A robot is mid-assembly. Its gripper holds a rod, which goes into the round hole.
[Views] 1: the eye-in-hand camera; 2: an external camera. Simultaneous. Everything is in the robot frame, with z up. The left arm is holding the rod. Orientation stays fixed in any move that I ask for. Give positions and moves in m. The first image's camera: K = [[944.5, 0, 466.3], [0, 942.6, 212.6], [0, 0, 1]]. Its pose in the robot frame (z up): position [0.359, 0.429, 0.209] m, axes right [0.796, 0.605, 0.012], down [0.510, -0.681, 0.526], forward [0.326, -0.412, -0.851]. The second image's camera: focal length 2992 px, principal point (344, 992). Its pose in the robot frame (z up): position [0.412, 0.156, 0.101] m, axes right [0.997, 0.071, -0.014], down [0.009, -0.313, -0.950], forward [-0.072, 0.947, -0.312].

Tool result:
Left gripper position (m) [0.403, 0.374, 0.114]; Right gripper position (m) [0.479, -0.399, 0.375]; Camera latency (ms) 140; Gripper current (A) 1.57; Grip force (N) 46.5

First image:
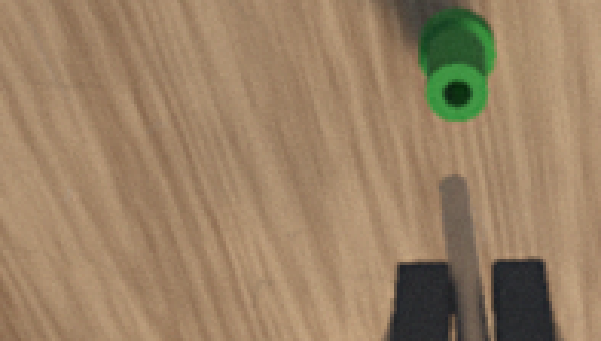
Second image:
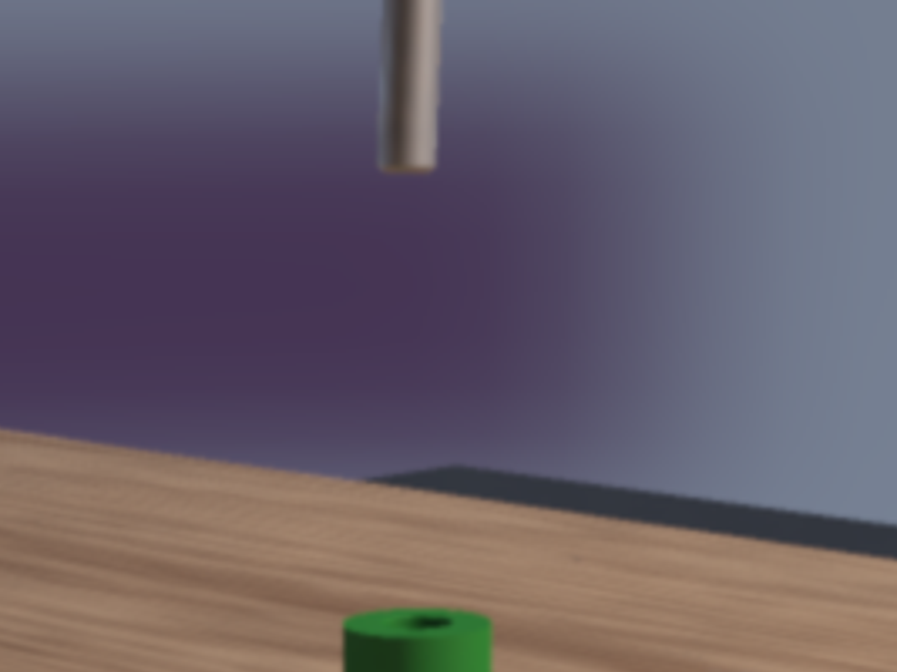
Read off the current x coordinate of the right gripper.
0.479
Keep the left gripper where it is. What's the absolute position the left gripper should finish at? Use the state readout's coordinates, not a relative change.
[0.403, 0.374, 0.114]
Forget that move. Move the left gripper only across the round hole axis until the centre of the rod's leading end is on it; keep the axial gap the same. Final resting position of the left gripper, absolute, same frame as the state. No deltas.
[0.404, 0.374, 0.114]
